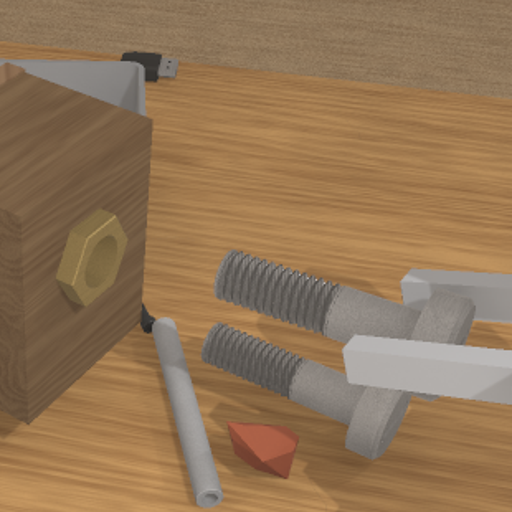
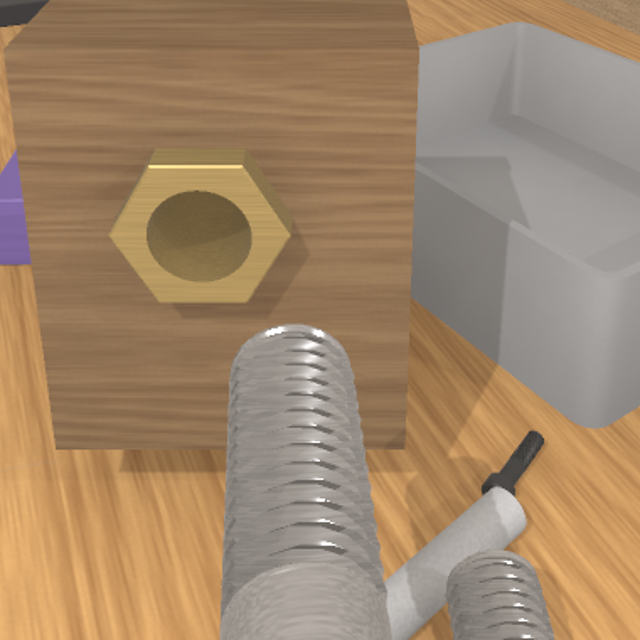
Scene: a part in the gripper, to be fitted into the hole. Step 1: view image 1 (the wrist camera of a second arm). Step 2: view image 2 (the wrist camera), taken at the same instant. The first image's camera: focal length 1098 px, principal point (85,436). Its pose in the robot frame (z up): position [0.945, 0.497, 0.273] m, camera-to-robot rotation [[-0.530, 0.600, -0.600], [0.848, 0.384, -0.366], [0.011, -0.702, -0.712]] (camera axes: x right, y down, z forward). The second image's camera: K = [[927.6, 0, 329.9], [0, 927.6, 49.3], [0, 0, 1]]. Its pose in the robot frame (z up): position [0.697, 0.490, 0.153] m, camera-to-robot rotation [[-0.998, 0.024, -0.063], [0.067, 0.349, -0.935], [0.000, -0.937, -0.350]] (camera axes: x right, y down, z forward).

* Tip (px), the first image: (224,273)
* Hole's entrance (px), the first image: (101,262)
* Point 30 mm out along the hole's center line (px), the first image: (184,298)
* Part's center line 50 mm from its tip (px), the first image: (383,327)
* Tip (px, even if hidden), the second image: (290,372)
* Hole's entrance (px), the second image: (199,237)
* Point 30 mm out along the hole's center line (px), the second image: (169,359)
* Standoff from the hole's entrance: 33.9 mm
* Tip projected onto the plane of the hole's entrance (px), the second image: (299,231)
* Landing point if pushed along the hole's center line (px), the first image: (131,234)
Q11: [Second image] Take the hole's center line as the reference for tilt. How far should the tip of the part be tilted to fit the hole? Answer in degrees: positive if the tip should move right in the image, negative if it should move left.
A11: +4.2°
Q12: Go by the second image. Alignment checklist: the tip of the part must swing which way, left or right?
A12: right
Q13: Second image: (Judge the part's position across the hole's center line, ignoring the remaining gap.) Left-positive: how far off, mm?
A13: -15.8 mm
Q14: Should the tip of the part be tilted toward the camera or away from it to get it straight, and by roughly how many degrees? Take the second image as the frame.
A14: Toward the camera, 2.0°
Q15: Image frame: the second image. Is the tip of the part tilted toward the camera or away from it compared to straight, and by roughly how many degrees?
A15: Away from the camera, 2.0°
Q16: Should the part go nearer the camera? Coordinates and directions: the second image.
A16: No
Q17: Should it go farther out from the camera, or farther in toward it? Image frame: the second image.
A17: Farther out from the camera, 3.7 mm.
